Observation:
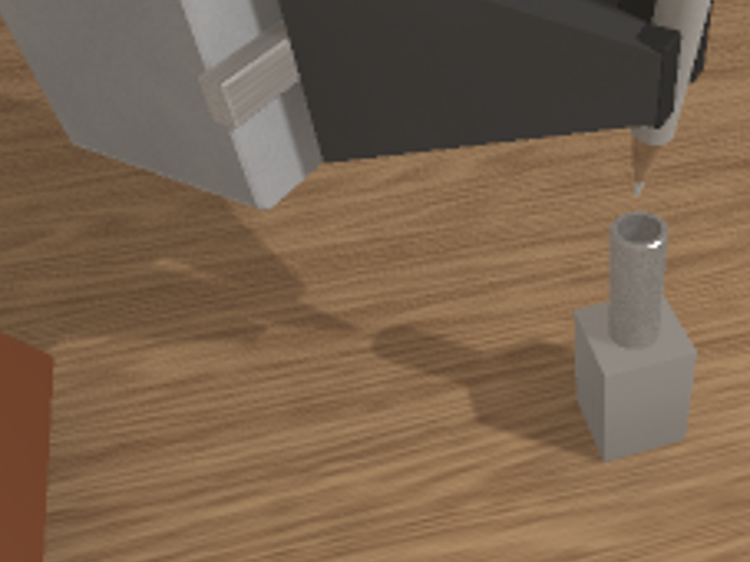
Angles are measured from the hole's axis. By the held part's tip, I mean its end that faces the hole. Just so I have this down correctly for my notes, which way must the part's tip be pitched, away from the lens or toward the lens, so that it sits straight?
Toward

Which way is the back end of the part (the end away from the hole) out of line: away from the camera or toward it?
Toward it

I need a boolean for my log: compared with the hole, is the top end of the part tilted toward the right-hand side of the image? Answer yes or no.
yes

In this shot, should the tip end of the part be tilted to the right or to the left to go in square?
It should be tilted to the right.

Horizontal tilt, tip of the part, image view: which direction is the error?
Left
